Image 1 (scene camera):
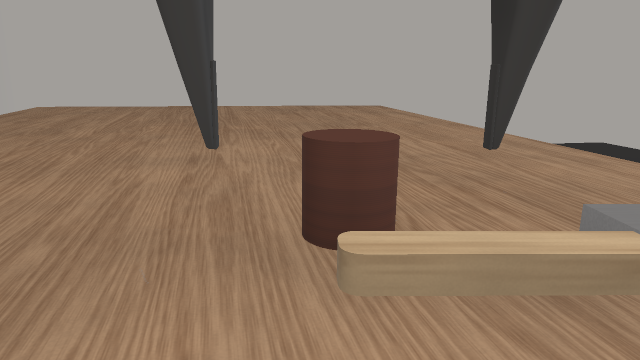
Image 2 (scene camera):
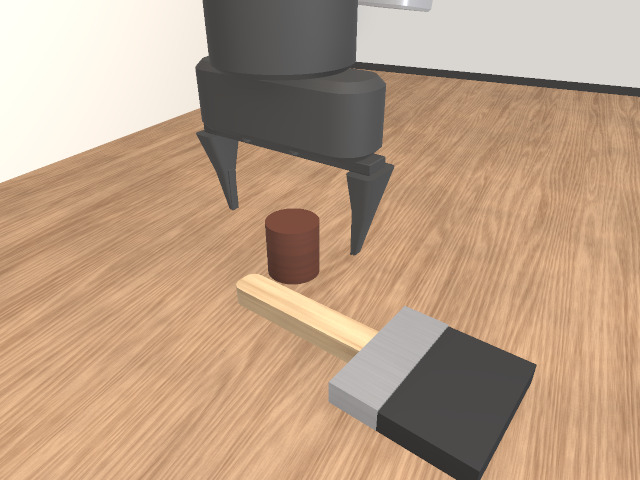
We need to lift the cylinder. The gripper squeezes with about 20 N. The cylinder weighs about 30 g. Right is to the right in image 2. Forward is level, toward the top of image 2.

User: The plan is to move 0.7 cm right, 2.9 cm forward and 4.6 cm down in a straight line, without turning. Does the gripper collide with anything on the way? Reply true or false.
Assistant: true
